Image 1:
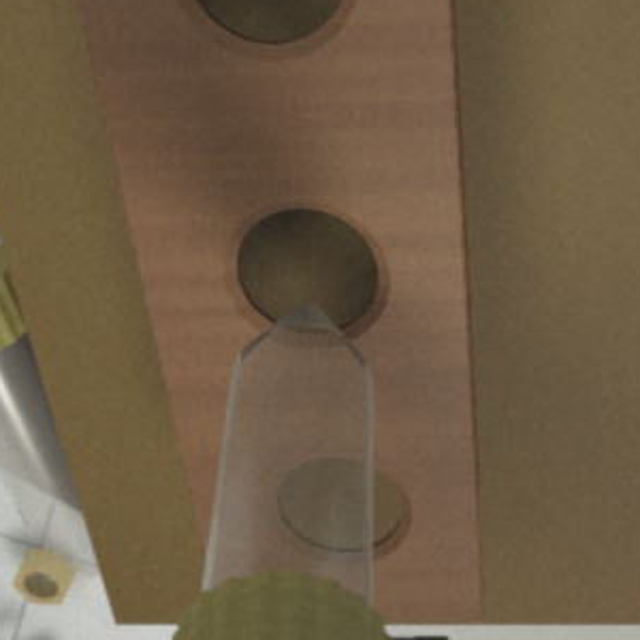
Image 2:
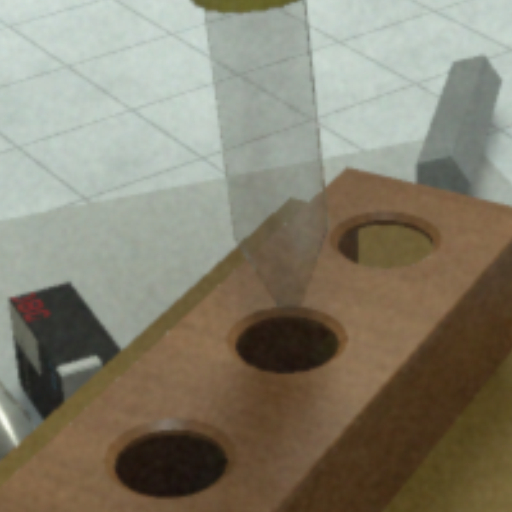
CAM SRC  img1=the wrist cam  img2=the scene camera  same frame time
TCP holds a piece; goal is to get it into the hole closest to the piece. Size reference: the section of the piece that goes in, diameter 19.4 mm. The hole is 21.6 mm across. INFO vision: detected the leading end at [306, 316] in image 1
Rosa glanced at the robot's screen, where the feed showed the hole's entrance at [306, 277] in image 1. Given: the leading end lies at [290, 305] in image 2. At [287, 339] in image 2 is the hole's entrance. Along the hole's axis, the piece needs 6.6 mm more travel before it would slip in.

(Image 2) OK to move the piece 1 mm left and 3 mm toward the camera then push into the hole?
No. Swing the piece's back end 5° right and 3° toward the camera, pivoting on its leading end. Then make that move, and slide it straight in.
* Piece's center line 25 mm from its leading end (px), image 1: [299, 417]
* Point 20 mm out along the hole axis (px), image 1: [287, 352]
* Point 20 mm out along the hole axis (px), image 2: [284, 256]
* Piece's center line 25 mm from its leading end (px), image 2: [277, 196]
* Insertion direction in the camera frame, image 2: [0.03, 0.81, 0.58]
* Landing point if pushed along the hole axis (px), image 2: [290, 331]
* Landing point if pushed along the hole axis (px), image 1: [312, 293]
